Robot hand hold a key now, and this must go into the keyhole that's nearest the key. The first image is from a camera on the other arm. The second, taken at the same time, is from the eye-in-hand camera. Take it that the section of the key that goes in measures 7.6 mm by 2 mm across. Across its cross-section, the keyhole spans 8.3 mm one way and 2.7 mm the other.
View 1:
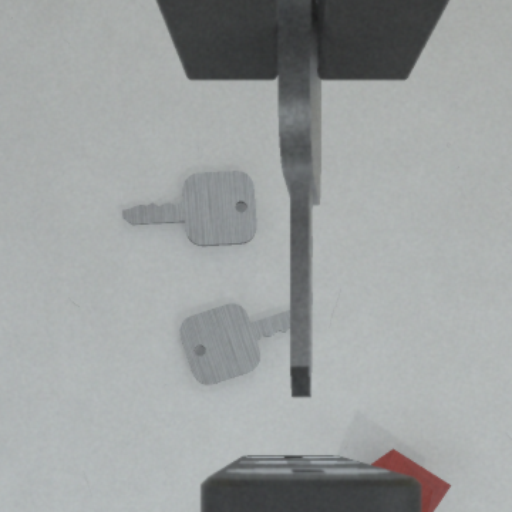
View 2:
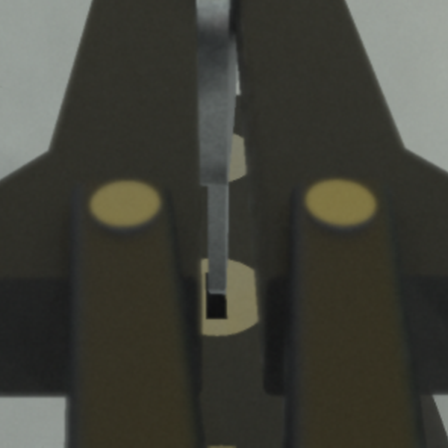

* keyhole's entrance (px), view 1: (298, 462)
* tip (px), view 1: (301, 397)
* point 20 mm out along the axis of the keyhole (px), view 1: (299, 281)
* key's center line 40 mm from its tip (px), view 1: (302, 7)
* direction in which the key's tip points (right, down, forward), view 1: [0.00, 1.00, 0.05]
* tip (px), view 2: (218, 286)
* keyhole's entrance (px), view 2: (216, 295)
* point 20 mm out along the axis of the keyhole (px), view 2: (216, 166)
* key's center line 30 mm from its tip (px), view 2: (219, 71)
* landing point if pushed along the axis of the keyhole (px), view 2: (218, 331)
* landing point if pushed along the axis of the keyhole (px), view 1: (301, 464)
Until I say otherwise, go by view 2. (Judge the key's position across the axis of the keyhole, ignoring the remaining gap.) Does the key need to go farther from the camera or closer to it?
Farther from the camera, by 6.1 mm.
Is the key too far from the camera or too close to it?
Too close to the camera, by 6.1 mm.
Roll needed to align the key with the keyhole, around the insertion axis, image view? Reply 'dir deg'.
ccw 5
